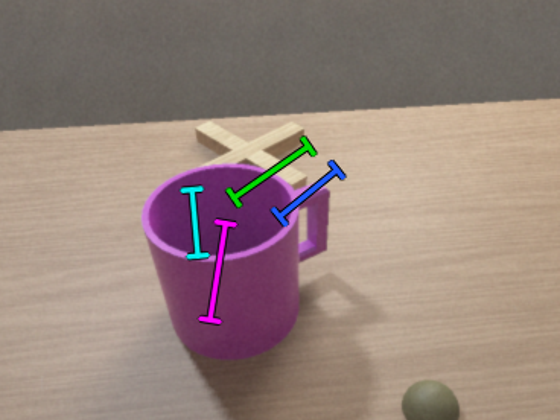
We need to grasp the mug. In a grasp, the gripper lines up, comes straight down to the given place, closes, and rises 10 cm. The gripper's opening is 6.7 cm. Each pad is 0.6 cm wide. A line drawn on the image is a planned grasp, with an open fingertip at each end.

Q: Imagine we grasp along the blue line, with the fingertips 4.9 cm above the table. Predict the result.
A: A finger hits the mug on the way in.
